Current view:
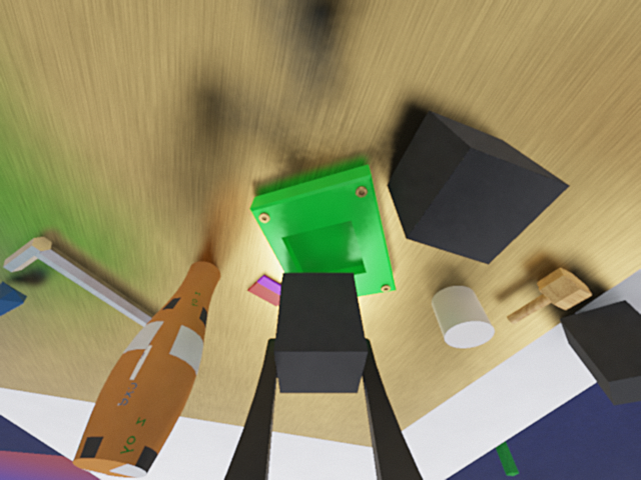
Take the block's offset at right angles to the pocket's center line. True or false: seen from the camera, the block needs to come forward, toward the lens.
True

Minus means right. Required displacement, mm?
-3.8 mm

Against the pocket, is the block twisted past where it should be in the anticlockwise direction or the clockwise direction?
clockwise

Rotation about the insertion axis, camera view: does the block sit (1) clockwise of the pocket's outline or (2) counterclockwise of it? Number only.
1

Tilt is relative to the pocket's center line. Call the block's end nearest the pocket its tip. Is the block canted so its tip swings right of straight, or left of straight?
Left

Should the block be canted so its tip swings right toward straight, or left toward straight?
Right

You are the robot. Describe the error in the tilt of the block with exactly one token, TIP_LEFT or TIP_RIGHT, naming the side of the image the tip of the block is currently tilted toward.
TIP_LEFT
